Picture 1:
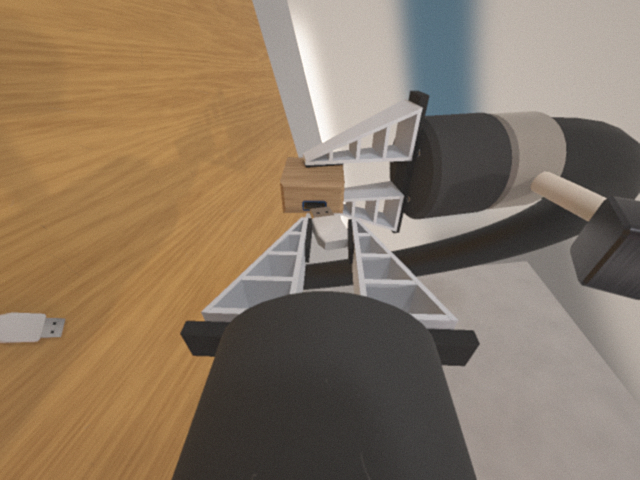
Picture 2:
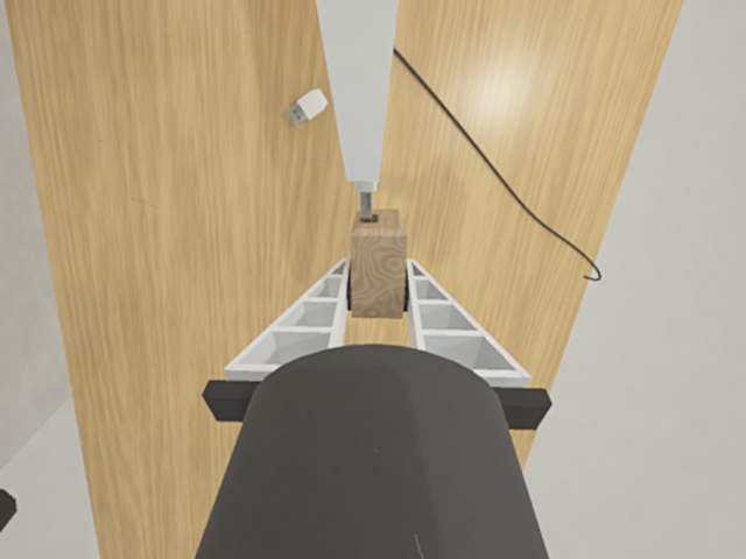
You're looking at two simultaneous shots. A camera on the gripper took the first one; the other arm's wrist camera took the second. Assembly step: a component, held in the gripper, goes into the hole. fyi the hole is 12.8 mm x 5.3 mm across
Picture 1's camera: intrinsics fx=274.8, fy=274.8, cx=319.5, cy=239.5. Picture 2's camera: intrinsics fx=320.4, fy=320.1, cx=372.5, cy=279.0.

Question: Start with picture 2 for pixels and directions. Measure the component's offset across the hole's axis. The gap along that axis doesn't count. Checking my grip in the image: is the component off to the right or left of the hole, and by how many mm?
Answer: Left, 1.1 mm

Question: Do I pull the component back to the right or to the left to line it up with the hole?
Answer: right

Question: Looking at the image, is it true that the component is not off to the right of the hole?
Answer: Yes

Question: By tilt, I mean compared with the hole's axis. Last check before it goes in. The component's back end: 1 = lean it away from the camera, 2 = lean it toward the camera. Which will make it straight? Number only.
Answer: 1

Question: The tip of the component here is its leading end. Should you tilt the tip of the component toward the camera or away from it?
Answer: toward

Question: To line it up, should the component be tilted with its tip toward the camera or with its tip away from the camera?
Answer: Tilt it 16° with its tip toward the camera.

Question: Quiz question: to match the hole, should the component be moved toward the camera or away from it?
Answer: Away from it
